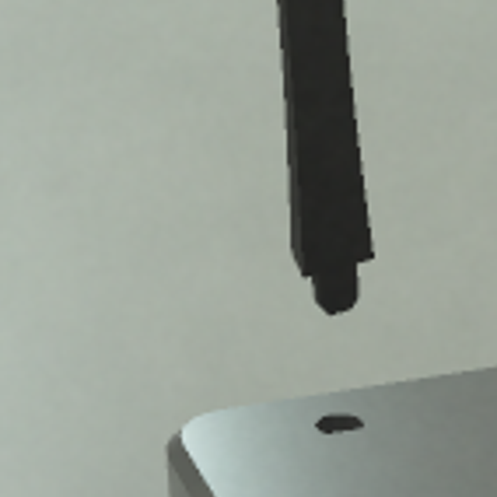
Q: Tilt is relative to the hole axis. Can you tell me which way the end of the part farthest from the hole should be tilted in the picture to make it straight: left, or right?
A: Right
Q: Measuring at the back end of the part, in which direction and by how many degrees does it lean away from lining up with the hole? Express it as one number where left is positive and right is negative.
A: +3°
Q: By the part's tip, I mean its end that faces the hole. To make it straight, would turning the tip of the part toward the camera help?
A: Yes
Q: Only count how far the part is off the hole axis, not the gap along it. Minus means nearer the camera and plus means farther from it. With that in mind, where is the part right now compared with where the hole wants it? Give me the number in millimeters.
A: -1.7 mm
